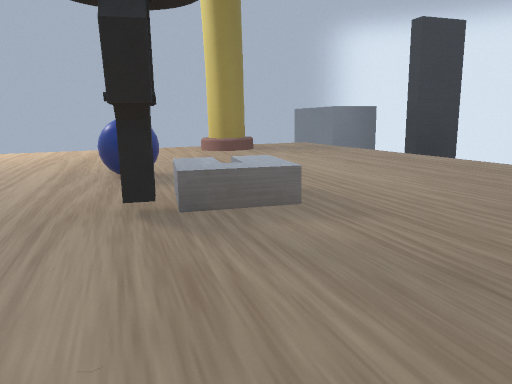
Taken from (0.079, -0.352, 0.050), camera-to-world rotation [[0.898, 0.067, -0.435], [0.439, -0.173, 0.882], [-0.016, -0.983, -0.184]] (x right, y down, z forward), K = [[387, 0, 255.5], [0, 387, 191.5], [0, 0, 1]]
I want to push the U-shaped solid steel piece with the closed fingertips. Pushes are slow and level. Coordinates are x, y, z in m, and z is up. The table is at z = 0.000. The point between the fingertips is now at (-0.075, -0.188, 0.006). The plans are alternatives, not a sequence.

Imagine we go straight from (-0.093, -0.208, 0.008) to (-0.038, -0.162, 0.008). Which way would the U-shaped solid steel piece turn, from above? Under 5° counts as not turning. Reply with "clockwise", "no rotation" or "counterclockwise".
counterclockwise

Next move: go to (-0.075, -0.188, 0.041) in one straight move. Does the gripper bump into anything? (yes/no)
no

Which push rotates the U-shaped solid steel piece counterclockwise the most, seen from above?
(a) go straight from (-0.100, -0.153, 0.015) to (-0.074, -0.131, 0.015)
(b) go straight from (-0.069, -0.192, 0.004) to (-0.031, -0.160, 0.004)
(b)

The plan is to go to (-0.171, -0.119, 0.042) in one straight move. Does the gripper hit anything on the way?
No

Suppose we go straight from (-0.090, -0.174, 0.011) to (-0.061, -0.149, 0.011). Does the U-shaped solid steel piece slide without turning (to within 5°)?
Yes

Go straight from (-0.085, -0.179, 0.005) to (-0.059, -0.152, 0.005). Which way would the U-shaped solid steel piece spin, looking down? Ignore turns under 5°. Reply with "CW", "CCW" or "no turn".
no turn

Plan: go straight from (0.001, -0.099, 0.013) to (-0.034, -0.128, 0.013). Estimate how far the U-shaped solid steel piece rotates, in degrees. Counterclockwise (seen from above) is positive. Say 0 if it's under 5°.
0

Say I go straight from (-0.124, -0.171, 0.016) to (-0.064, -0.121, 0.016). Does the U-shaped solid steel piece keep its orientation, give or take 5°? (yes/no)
no

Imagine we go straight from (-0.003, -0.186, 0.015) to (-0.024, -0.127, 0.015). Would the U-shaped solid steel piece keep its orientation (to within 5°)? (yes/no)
no

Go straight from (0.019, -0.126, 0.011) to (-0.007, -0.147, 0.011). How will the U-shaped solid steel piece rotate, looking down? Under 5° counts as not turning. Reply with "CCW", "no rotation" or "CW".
CW
